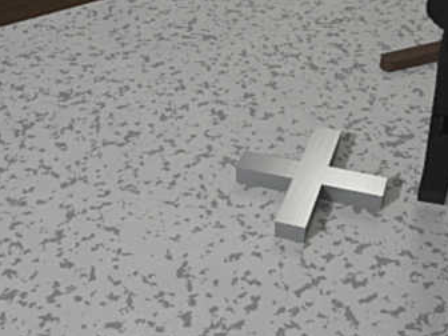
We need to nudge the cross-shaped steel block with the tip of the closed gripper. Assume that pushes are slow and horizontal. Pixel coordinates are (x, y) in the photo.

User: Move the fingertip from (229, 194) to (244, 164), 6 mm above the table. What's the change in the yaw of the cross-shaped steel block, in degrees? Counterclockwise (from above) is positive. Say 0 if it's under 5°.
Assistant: -18
